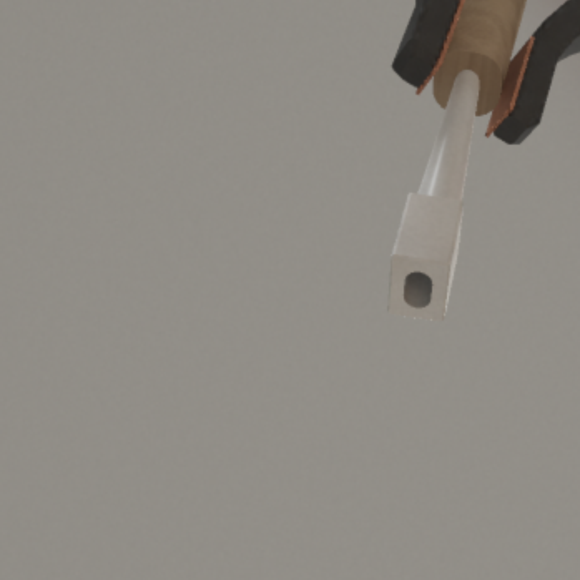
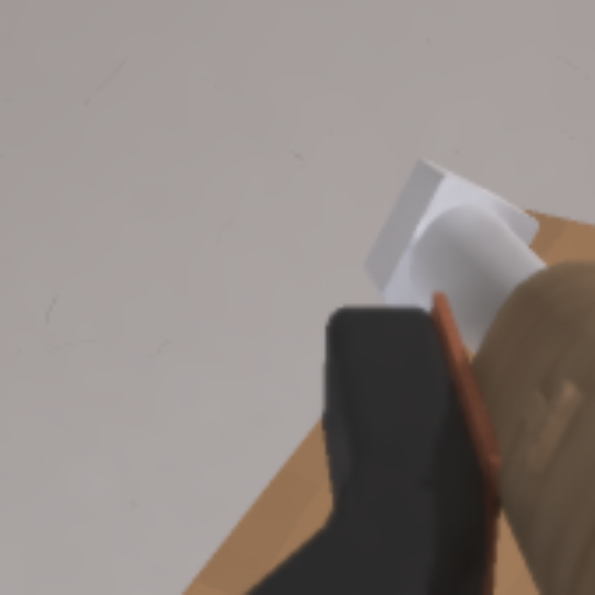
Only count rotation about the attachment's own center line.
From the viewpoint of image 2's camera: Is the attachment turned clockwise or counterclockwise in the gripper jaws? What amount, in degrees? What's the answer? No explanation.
clockwise, 26°

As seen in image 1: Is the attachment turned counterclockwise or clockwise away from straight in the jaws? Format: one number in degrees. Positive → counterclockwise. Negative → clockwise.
26

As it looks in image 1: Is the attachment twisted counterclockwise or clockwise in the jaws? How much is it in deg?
counterclockwise, 26°

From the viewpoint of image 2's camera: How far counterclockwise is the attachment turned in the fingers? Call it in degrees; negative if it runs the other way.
-26
